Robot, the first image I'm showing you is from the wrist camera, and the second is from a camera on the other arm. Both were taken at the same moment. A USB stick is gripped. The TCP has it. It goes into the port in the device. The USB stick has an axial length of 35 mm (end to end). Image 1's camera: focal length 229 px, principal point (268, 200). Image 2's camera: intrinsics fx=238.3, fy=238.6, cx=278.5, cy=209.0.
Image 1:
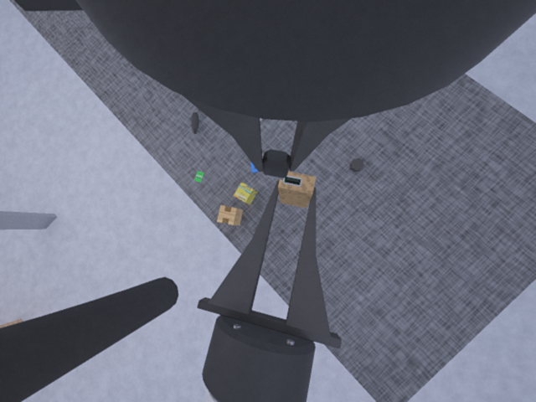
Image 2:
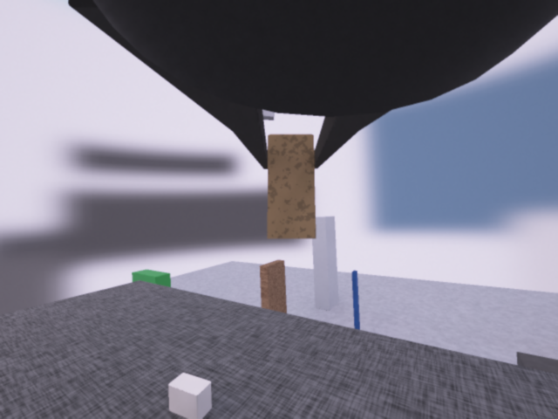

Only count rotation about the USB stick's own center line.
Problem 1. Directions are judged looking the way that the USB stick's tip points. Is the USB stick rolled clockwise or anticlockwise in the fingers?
clockwise

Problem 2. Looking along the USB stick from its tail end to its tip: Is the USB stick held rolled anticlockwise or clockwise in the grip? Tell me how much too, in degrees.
12° clockwise
